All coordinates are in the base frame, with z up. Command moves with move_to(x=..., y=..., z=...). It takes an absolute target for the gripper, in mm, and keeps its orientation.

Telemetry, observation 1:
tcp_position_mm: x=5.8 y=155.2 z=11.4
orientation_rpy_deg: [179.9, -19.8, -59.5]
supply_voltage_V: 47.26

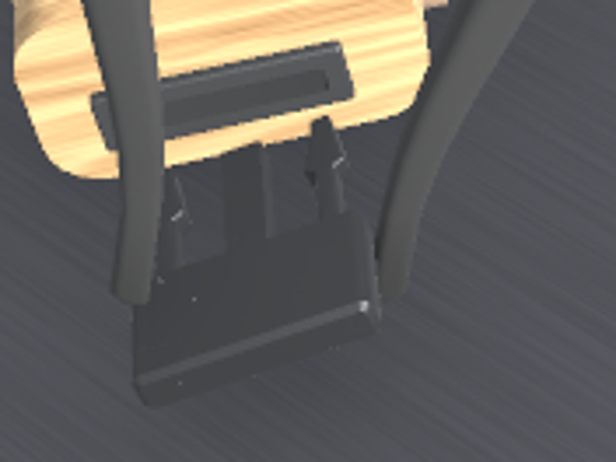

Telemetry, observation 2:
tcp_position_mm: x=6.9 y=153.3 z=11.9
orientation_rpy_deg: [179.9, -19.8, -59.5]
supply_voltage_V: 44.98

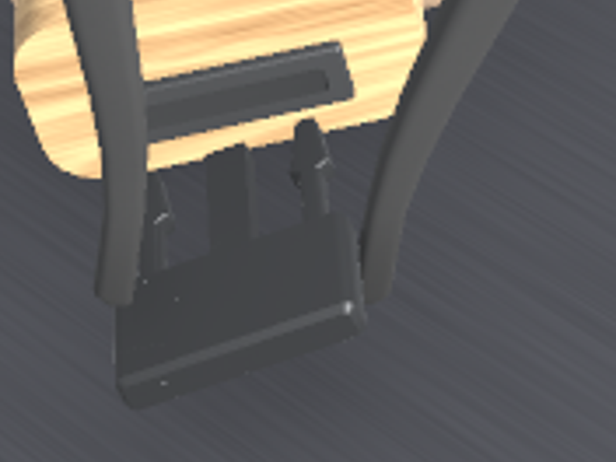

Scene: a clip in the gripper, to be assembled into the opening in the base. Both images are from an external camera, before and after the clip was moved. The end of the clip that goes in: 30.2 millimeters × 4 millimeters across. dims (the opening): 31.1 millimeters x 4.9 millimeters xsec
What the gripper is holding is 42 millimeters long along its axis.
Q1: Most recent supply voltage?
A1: 44.98 V

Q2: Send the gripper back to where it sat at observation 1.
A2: move_to(x=5.8, y=155.2, z=11.4)

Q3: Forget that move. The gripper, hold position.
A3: move_to(x=6.9, y=153.3, z=11.9)
